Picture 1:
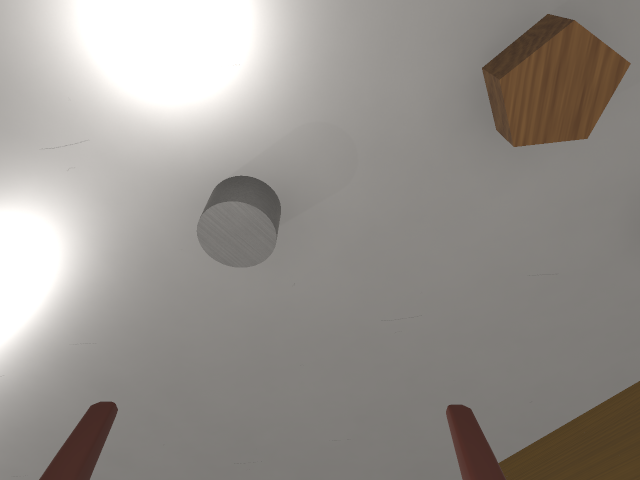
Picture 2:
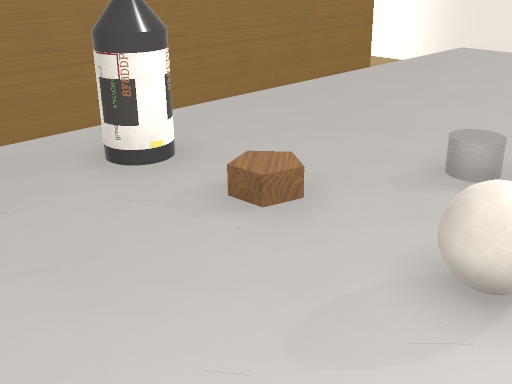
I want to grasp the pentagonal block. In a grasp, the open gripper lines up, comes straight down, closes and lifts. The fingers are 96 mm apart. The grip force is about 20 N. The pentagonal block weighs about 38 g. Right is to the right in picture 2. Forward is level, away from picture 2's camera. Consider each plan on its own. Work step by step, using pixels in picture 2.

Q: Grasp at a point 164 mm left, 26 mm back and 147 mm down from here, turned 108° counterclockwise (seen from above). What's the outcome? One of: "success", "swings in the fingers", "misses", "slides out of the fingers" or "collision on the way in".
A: Open fingertips: (231, 156) and (235, 198)
Their height above the table: 15 mm
Way in: clear.
The fingers overlap it by 11 mm from their tips.
They meet a corner or a slope.
That's too steep for friction to hold.
Answer: slides out of the fingers

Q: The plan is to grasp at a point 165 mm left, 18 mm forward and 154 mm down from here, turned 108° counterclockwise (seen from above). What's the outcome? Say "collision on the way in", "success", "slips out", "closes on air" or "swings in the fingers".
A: Open fingertips: (232, 149) and (235, 186)
Their height above the table: 8 mm
Way in: a finger hits the pentagonal block at (232, 166).
Answer: collision on the way in

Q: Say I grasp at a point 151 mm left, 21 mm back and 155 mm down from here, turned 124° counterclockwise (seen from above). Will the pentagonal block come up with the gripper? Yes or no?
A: Open fingertips: (231, 164) and (270, 205)
Their height above the table: 7 mm
Way in: clear.
The fingers overlap it by 19 mm from their tips.
Width at the pads: 52 mm
Once gripped, the pads press on it about 20° from head-on.
Weight: about 38 g
Center of mass: (266, 176), 13 mm horizontally from the middle of where it's gripped
The pads can hold that.
Answer: Yes
